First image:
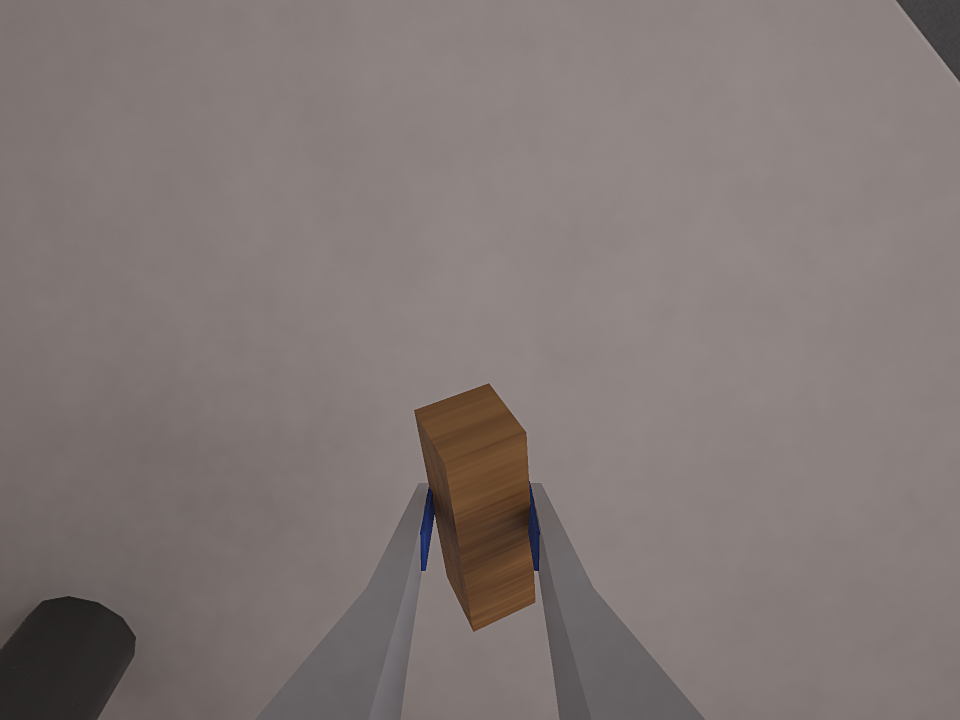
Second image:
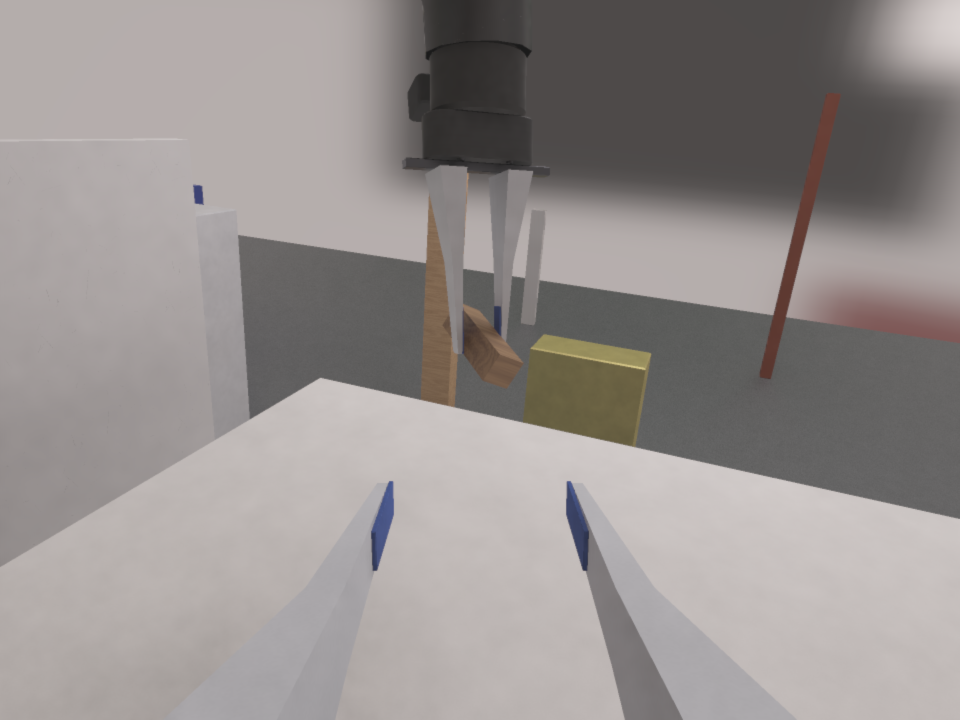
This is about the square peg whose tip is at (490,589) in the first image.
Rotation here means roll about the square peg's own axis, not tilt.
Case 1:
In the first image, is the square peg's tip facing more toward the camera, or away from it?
away
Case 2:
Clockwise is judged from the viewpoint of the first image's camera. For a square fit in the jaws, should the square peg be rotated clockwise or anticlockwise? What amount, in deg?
24.5° clockwise
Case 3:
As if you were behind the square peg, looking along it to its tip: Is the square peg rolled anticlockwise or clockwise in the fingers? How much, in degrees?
24.5° anticlockwise
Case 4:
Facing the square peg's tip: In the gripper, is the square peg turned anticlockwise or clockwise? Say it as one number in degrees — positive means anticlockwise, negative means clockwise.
-24.5
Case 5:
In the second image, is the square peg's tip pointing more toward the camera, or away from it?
toward
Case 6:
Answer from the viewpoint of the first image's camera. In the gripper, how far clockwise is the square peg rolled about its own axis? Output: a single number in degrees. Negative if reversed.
-24.5
